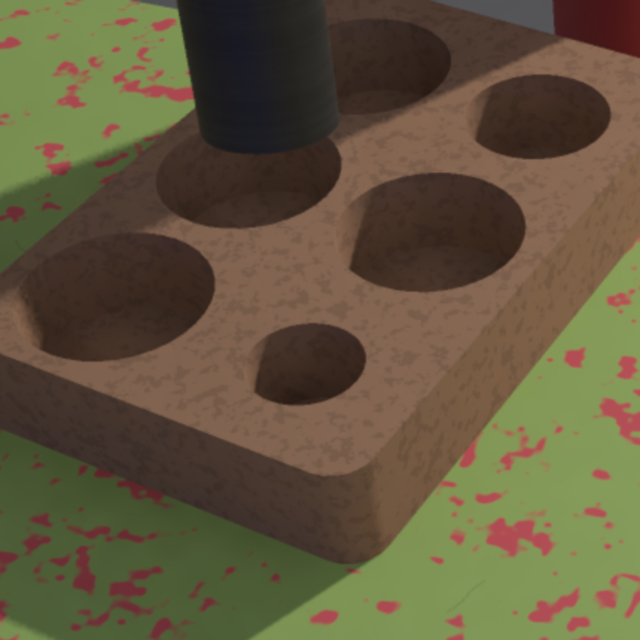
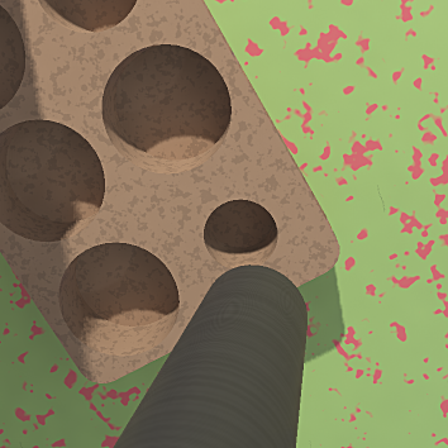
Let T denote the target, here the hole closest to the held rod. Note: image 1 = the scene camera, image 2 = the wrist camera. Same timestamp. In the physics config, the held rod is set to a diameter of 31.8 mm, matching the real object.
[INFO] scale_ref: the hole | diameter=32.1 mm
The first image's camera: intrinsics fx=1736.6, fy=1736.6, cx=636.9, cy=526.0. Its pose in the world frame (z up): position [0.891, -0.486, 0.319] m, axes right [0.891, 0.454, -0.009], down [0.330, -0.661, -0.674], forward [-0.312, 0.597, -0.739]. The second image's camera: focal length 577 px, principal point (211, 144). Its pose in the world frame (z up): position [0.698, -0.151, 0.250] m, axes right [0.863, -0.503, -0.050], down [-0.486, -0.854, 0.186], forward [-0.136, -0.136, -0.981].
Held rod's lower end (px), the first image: (269, 124)
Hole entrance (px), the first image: (304, 363)
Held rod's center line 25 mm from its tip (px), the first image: (253, 18)
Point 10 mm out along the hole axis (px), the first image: (299, 334)
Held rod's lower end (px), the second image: (254, 316)
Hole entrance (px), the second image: (240, 235)
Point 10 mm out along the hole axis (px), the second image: (240, 243)
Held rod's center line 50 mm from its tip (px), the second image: (225, 403)
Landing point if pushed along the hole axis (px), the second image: (250, 231)
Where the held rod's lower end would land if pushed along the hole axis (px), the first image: (317, 370)
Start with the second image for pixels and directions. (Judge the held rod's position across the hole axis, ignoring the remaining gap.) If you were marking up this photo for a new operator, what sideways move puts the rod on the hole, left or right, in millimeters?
Left, 4 mm
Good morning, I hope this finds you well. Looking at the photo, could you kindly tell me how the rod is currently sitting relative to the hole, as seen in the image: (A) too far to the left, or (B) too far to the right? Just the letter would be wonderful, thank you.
B
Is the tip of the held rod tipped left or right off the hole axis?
Right
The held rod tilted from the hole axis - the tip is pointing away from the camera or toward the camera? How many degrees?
Away, 6°
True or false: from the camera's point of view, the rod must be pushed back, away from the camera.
True
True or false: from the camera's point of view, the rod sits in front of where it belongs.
True
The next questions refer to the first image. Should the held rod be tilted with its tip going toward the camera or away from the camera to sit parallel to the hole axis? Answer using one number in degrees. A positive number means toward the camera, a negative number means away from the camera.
-10
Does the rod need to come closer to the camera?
No.
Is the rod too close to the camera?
Yes.
